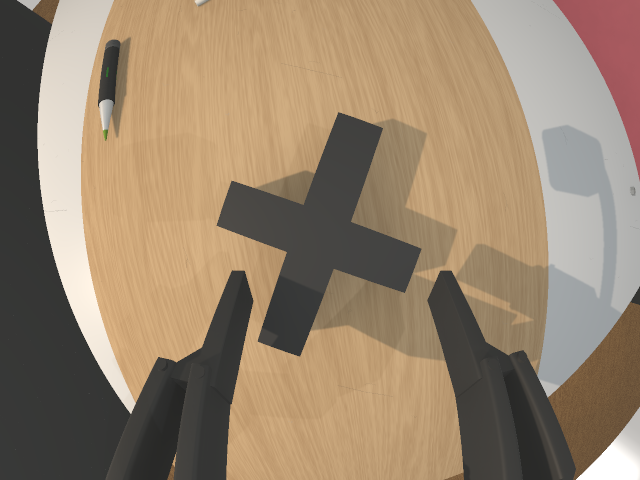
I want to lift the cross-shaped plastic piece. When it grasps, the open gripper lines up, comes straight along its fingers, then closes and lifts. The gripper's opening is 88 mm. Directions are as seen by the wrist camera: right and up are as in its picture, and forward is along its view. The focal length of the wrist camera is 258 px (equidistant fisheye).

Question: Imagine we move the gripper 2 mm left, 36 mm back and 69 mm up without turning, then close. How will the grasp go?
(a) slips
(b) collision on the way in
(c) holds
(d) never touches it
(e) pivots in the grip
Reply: d

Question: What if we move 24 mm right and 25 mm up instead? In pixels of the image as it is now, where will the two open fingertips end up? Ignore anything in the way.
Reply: (300, 232) and (474, 234)

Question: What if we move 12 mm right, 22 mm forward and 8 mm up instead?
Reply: (280, 266) and (435, 265)

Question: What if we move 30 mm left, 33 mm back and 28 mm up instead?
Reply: (153, 223) and (396, 222)
